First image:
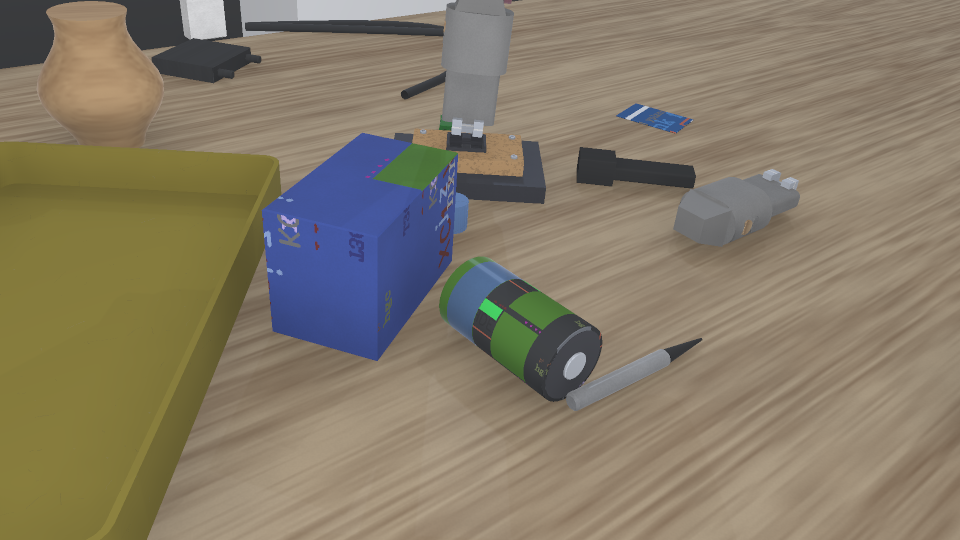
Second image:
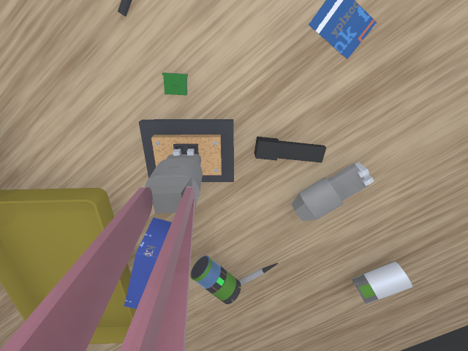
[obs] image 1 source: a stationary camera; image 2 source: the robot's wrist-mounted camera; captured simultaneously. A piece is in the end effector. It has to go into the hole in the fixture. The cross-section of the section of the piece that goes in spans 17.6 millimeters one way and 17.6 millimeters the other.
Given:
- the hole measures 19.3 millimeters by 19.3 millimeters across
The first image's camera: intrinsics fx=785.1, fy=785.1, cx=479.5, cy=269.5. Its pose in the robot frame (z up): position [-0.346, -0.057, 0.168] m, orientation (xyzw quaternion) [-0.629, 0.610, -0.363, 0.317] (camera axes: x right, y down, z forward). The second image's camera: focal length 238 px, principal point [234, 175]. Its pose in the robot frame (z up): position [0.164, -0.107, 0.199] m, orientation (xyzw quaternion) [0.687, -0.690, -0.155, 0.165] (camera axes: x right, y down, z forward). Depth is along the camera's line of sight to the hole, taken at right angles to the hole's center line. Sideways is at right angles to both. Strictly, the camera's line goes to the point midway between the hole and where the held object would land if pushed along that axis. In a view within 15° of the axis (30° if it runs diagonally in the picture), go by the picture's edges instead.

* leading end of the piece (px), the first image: [466, 130]
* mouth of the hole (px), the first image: [466, 140]
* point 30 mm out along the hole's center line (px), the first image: [469, 91]
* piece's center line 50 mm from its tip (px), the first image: [476, 44]
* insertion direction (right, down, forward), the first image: [-0.07, 0.84, 0.54]
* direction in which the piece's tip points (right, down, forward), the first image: [-0.12, 0.86, 0.50]
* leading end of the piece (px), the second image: [185, 157]
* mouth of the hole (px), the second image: [186, 155]
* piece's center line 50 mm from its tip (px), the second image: [176, 180]
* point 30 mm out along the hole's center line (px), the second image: [180, 169]
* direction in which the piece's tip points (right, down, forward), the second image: [-0.06, -0.40, 0.91]
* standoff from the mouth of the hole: 0.6 cm
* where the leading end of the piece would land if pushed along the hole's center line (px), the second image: [186, 155]
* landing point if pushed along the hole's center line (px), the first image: [466, 140]
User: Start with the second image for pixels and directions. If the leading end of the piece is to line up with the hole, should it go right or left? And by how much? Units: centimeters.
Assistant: right, 0.1 cm
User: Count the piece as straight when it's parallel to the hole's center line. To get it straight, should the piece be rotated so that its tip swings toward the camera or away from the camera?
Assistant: Toward the camera
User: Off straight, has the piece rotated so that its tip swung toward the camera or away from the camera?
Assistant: Away from the camera
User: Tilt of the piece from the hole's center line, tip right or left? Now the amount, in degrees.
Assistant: left, 1 degree
